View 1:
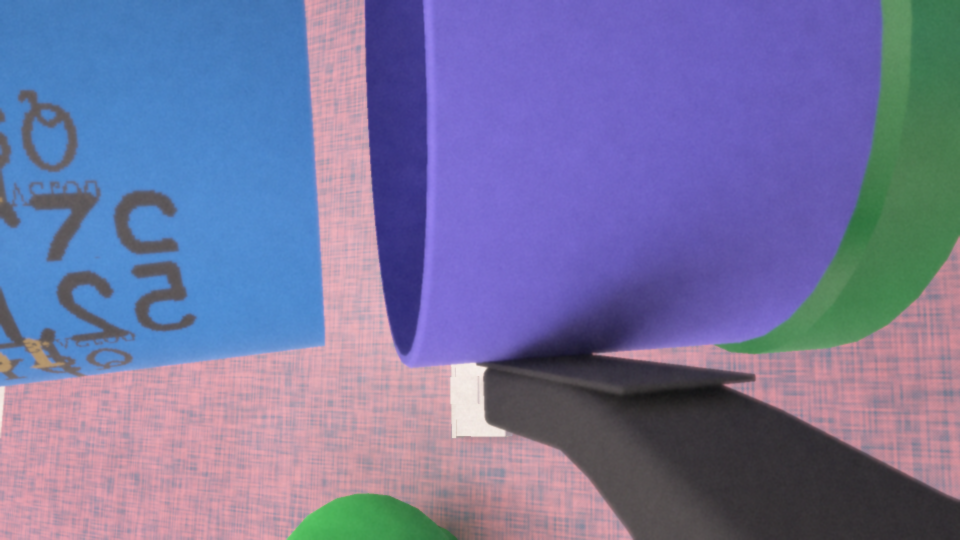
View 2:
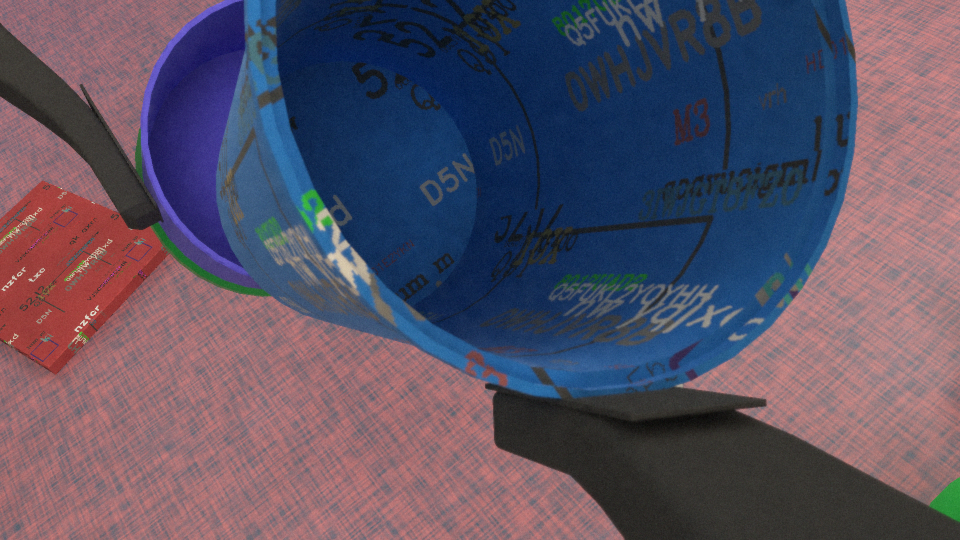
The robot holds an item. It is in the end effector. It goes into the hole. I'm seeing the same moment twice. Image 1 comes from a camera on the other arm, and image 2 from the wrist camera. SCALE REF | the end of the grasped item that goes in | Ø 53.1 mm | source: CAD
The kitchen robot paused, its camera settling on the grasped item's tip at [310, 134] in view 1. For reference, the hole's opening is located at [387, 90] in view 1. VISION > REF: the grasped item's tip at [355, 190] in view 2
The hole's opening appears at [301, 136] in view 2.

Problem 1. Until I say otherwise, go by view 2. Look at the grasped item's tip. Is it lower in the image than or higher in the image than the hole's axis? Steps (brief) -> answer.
Tip at [355, 190], hole at [301, 136]
Gap along the axis ≈ 8.4 mm
Pushed straight in, it lands at [346, 195]
Its miss has a component of 56.4 px toward the bottom of the picture
Scale that way ≈ 4.82 px/mm
Offset = 56.4 / 4.82 = 11.7 mm
So: lower

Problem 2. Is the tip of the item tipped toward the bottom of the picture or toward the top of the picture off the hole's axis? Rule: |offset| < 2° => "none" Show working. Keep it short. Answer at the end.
Tip at [355, 190]
50 mm back along its center line: [441, 143]
If it were straight, that would be at [437, 143]
The difference has a component of 0.8 px toward the top of the picture
At about 6.96 px/mm, that's 0.8 / 6.96 = 0.1 mm
Its rear end leans asin(0.1 / 50) = 0° that way
So: none
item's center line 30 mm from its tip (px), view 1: [53, 143]
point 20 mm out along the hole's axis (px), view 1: [198, 92]
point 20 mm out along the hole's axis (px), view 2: [320, 115]
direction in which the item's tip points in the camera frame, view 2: [-0.38, 0.05, 0.92]
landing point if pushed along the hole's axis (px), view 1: [377, 133]
